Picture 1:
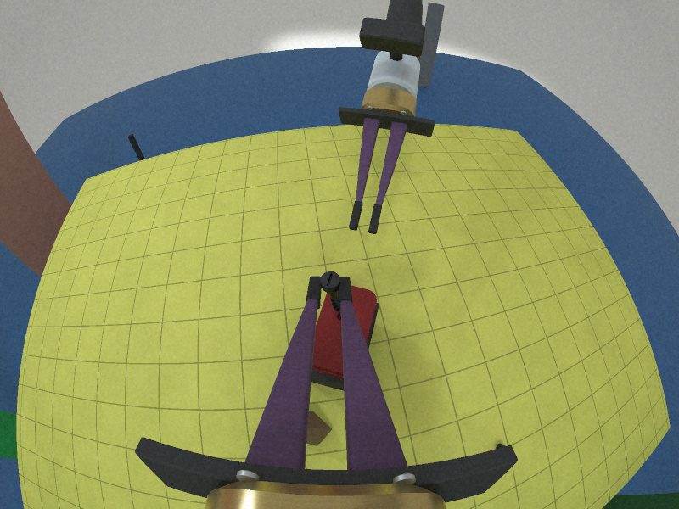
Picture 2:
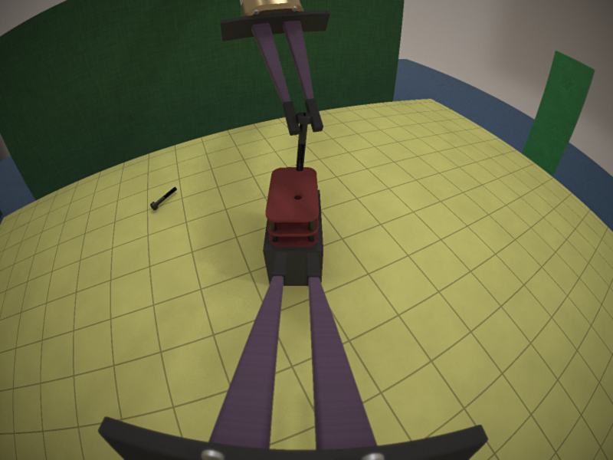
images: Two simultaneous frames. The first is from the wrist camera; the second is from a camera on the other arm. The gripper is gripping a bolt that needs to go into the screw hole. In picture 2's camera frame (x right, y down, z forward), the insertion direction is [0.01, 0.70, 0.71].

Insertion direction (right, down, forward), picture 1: [-0.02, 0.55, 0.83]
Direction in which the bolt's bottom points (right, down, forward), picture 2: [-0.09, 0.74, 0.66]
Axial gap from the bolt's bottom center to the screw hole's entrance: 23.0 mm
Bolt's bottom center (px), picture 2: (299, 169)
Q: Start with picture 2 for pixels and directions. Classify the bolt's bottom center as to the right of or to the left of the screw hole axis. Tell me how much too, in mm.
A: Right, 2.1 mm
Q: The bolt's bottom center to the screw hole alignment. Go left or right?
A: Left
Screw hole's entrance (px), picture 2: (297, 196)
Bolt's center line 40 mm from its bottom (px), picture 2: (303, 121)
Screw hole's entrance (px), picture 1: (341, 315)
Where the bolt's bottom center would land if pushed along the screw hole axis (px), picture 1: (337, 319)
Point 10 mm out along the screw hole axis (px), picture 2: (297, 186)
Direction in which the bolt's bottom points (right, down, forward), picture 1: [0.09, 0.52, 0.85]
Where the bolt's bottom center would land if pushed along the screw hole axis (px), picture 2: (300, 193)
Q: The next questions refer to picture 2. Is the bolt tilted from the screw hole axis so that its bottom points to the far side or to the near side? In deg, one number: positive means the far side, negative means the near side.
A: -4
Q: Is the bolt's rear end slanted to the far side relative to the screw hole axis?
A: Yes
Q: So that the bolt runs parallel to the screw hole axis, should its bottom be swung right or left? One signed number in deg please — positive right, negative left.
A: 6
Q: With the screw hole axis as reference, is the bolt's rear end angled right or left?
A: Right
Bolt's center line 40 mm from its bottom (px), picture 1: (330, 283)
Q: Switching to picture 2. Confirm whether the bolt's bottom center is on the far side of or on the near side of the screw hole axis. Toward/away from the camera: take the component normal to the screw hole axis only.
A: Far side
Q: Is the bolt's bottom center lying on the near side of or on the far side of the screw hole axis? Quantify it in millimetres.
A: Far side, 3.6 mm
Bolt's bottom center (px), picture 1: (337, 308)
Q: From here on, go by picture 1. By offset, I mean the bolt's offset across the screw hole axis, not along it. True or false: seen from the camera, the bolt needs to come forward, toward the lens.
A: False
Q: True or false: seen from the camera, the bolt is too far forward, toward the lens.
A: True
